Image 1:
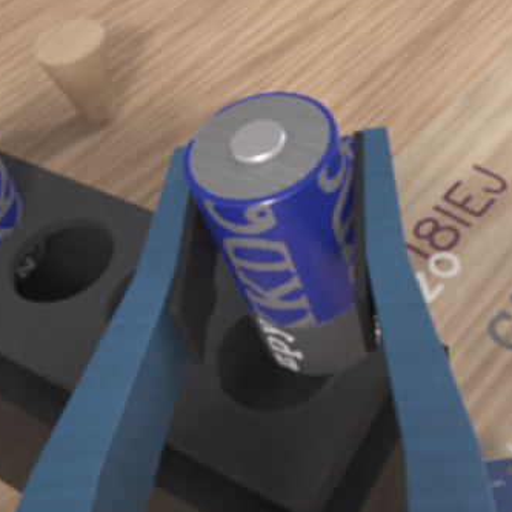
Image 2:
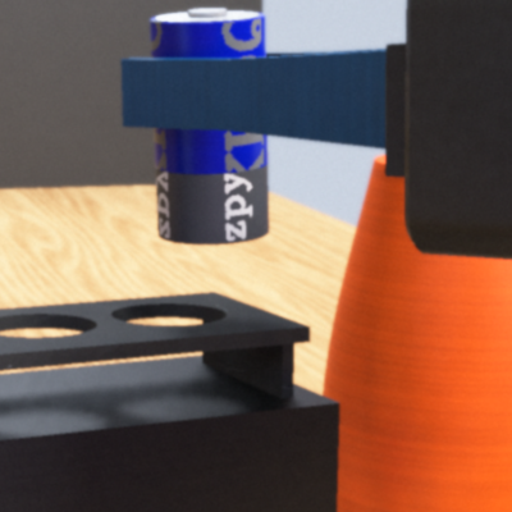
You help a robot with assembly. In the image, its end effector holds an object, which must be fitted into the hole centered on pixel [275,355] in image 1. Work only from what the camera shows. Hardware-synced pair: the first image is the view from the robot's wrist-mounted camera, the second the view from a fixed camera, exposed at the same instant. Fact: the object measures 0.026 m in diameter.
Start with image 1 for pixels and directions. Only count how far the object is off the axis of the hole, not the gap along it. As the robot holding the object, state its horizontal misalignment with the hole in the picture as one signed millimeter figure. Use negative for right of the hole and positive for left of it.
-12 mm

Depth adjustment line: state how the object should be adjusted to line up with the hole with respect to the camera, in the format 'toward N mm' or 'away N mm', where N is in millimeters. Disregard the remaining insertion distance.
away 7 mm

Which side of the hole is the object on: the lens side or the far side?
the lens side

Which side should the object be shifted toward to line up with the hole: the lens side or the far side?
the far side

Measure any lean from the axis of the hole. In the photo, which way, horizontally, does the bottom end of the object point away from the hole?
Right

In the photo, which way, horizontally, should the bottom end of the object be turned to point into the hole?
Left
